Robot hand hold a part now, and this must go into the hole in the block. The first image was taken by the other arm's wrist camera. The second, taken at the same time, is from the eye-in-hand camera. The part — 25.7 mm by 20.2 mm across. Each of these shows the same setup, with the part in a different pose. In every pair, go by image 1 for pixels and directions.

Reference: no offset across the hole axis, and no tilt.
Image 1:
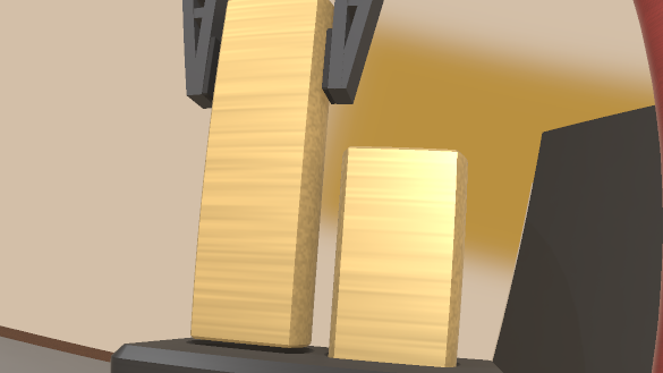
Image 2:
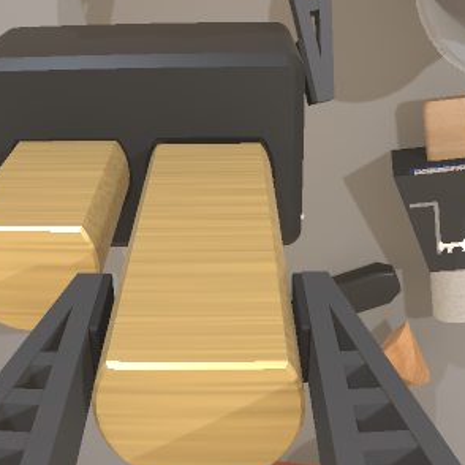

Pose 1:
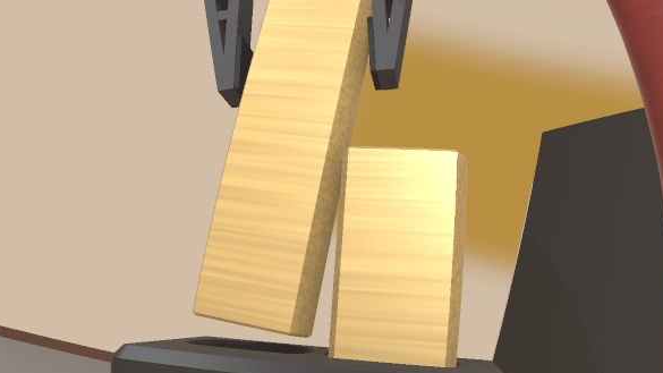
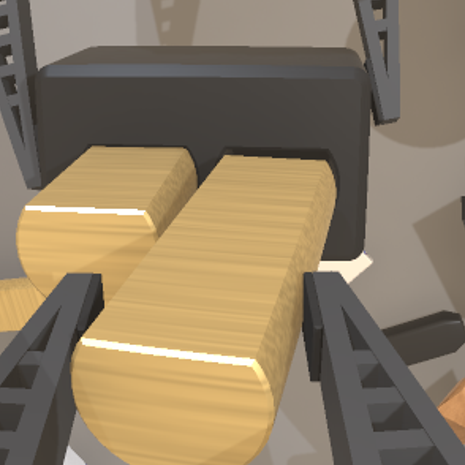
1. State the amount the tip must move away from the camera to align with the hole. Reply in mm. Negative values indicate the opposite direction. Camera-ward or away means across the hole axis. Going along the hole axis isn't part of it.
0.0
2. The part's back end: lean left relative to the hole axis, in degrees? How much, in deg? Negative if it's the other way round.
-7
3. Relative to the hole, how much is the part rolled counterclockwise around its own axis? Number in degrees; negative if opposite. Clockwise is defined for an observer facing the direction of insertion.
0

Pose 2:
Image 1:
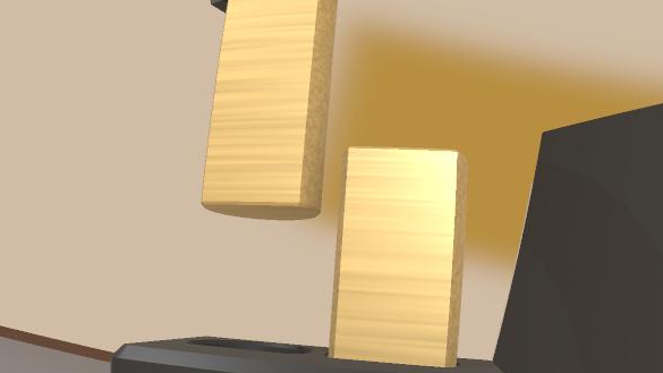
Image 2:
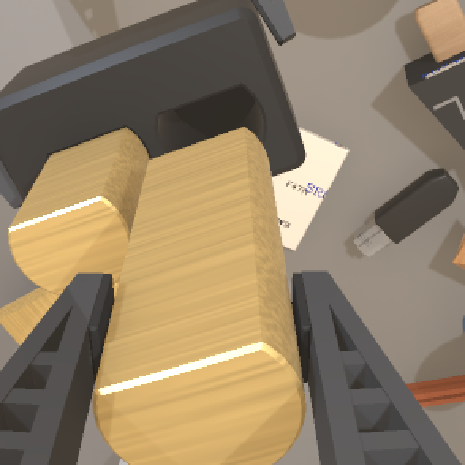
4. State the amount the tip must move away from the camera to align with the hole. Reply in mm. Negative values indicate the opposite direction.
0.0
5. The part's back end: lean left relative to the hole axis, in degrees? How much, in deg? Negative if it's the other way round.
0
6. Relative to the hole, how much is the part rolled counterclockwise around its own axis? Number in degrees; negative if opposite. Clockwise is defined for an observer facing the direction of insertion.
0
